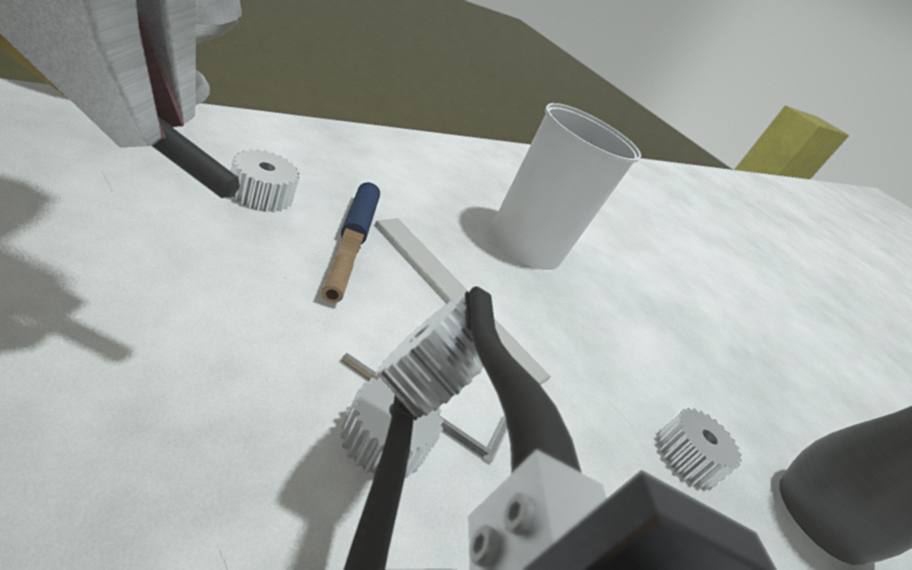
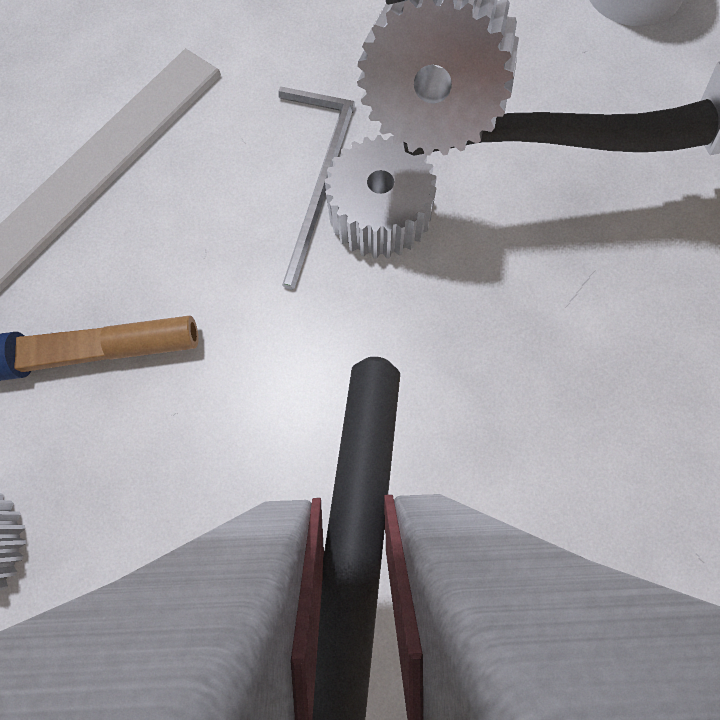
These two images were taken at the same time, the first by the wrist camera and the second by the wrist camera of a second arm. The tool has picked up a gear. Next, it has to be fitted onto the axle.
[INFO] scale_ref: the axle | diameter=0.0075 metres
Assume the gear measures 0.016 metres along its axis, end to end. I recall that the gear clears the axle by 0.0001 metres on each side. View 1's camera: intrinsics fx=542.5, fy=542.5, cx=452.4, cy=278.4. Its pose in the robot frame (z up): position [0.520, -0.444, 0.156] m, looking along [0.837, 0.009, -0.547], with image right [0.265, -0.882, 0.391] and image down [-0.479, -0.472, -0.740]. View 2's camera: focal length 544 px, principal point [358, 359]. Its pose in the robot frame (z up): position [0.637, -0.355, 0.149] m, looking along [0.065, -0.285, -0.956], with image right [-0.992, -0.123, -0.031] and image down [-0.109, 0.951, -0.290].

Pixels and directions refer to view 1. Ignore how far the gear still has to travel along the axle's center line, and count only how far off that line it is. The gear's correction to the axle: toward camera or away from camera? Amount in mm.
Away from camera, 4.8 mm.

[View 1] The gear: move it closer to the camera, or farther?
Farther

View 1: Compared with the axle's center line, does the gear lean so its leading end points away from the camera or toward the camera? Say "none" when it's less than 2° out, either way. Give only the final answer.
none

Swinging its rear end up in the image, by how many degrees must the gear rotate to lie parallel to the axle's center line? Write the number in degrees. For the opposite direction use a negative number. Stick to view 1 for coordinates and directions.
11

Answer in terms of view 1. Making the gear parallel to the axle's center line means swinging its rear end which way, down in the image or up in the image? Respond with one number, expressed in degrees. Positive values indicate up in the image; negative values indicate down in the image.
11
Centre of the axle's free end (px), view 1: [234, 191]
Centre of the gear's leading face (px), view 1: [419, 333]
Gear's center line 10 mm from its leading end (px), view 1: [442, 360]
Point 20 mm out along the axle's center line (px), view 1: [294, 236]
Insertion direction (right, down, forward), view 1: [-0.79, -0.61, -0.10]
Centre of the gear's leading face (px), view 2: [432, 84]
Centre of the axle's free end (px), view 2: [376, 363]
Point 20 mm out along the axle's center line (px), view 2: [389, 260]
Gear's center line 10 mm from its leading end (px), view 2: [439, 62]
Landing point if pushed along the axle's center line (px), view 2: [405, 358]
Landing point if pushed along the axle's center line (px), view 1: [227, 190]
